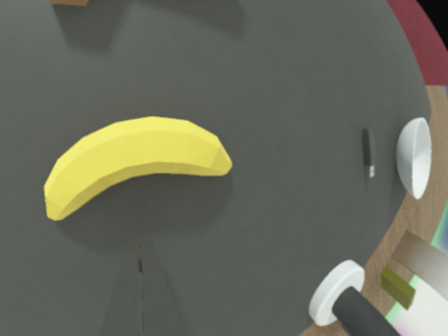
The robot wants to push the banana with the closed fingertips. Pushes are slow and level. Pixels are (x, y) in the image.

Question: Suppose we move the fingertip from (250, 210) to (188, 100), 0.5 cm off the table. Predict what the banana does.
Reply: It slides, and turns counterclockwise by about 35° (seen from above).
